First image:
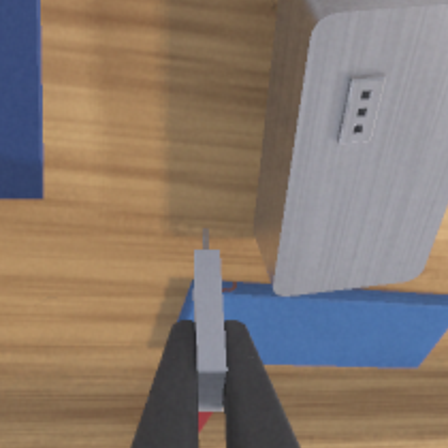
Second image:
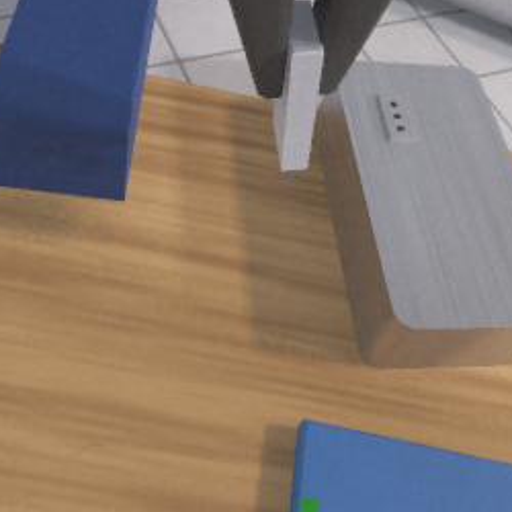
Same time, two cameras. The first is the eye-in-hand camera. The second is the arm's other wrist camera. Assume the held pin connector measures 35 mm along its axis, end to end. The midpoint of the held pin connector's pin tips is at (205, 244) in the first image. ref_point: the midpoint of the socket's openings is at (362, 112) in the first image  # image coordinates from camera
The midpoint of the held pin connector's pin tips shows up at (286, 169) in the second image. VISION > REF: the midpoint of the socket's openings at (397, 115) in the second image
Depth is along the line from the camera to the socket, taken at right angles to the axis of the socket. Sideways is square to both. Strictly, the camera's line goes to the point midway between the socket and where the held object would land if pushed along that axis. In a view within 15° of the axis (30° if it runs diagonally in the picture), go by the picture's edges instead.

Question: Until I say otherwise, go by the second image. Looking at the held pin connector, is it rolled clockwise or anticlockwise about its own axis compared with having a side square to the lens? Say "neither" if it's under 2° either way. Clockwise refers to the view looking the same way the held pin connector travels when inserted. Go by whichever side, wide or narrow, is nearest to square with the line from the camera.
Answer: anticlockwise
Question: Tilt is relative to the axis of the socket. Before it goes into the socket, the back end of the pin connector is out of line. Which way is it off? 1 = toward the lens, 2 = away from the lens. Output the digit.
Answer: 1
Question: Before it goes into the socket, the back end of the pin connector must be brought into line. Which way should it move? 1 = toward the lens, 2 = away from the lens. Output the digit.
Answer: 2
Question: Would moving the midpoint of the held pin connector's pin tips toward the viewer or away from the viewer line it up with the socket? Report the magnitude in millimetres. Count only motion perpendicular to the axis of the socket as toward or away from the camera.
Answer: away, 33 mm
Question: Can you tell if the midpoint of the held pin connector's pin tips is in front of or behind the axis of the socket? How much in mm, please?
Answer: in front, 33 mm
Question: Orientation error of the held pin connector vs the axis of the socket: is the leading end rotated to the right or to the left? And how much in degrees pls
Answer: right, 8°
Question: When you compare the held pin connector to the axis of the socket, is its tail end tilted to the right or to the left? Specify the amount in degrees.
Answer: left, 8°
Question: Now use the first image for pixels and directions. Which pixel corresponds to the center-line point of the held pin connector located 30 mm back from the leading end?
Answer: (209, 369)
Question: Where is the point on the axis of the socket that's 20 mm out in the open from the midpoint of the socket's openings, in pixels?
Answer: (403, 181)
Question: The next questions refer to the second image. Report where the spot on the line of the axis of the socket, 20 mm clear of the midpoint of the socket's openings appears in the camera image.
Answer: (433, 47)
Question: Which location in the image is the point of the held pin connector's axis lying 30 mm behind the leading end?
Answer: (299, 49)
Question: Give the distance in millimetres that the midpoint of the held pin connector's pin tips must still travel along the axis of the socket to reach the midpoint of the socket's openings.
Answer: 7 mm
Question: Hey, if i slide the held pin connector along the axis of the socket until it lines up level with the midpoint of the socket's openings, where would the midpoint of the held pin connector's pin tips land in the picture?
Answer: (278, 192)
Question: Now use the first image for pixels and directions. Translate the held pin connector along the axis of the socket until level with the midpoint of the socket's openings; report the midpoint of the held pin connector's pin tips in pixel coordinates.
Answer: (198, 219)
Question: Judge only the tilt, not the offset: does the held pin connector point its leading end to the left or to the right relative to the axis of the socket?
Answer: right
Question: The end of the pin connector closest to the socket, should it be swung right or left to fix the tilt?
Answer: It should be swung left.
